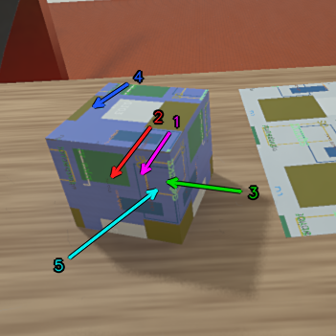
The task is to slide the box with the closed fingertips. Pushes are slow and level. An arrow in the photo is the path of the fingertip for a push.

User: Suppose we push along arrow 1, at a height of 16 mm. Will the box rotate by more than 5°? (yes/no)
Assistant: yes
